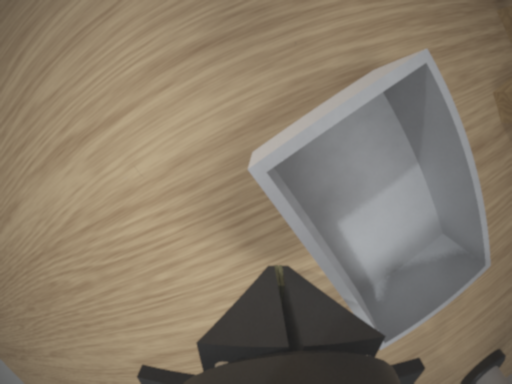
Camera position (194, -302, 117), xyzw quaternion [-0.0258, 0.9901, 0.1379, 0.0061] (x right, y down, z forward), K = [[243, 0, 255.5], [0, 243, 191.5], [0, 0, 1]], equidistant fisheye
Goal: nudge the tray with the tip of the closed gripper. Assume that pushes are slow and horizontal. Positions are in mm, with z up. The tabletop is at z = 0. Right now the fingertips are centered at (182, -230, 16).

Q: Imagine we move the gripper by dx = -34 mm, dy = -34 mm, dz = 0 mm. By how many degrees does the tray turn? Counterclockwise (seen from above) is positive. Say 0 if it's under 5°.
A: -17
